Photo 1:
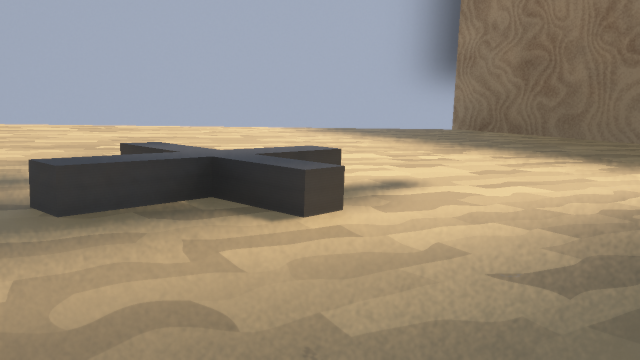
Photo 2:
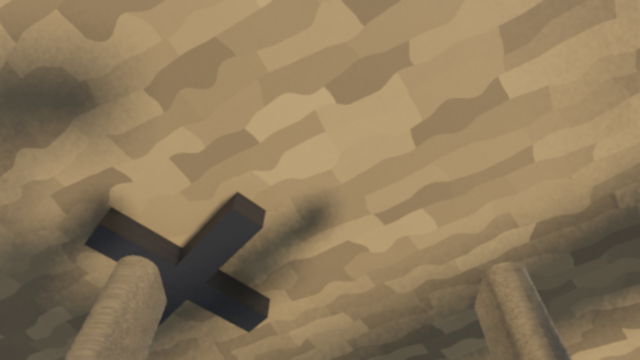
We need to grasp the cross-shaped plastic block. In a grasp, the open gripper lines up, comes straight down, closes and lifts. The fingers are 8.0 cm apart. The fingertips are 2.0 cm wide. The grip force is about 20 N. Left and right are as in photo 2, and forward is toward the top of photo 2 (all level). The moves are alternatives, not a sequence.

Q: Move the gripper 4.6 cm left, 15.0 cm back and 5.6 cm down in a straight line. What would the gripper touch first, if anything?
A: Nothing

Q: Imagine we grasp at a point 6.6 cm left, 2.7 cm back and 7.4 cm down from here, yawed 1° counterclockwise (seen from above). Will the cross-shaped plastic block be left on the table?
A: Yes.

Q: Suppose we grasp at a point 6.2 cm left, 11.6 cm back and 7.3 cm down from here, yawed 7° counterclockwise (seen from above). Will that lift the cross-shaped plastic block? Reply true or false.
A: false

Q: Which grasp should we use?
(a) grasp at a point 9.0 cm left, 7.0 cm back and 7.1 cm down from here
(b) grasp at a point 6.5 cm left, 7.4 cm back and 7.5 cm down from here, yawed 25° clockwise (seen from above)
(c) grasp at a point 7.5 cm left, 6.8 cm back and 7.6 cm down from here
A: (c)

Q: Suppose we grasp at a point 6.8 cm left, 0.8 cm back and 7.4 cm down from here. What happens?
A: The fingers miss it, and close on air.

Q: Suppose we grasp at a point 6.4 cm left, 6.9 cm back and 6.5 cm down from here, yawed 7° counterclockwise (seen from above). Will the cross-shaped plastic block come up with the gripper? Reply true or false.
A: false

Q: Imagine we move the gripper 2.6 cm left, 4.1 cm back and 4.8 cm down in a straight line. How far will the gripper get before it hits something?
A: All the way

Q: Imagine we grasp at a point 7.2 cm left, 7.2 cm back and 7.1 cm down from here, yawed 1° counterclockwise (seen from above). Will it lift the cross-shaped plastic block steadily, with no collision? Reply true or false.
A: true

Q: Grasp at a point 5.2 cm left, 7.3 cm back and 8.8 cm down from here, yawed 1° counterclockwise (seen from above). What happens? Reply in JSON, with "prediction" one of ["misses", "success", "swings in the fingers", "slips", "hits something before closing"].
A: {"prediction": "hits something before closing"}

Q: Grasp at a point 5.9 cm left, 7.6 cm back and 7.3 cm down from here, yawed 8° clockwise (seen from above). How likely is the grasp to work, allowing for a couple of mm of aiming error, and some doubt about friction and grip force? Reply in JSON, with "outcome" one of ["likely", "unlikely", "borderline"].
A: {"outcome": "likely"}

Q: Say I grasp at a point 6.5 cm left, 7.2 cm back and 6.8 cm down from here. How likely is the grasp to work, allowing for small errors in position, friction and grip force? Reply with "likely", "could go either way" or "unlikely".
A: could go either way
